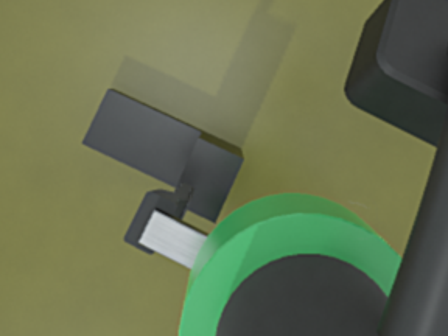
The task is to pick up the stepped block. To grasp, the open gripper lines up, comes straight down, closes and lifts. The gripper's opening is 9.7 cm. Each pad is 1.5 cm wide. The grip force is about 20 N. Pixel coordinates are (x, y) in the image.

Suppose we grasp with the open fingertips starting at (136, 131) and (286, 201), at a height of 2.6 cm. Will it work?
Yes
